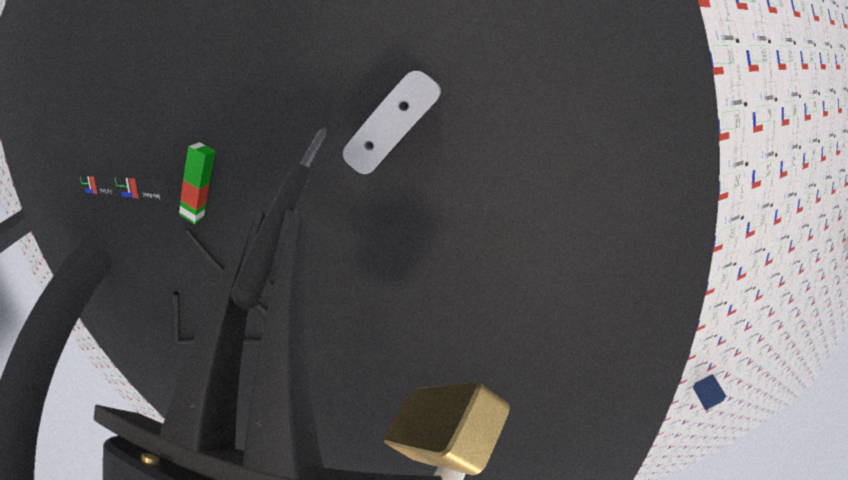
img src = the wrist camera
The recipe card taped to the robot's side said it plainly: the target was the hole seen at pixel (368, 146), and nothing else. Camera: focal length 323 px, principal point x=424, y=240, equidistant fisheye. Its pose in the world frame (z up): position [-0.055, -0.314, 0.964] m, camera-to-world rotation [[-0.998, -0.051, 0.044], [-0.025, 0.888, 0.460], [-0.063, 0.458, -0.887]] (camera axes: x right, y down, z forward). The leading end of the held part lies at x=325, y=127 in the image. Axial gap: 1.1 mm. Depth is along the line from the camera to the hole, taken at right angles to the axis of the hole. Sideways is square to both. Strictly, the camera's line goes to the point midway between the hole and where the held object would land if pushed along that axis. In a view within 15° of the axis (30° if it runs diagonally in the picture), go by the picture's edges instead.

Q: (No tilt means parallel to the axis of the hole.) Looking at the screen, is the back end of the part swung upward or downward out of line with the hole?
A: downward
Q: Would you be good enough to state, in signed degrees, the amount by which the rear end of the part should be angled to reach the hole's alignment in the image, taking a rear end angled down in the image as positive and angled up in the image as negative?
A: -18°
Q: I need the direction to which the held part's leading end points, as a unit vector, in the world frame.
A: [0.07, -0.31, -0.95]
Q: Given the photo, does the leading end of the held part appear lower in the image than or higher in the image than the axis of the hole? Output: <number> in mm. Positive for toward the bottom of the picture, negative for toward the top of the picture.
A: -19.1
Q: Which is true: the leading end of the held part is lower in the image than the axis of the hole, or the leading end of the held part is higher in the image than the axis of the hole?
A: Higher
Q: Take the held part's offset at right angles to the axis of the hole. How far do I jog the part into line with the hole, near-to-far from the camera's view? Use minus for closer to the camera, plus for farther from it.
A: -14.5 mm
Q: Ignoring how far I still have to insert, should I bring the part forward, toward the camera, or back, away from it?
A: I should bring it forward.
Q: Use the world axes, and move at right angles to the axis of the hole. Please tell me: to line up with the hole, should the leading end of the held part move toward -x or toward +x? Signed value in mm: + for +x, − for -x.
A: -21.7
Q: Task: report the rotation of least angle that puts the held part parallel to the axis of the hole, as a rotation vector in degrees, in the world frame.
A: [18, 4, 0]
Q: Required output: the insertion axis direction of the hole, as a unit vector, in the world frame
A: [0.00, 0.00, -1.00]
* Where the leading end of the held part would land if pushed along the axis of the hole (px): x=326, y=127
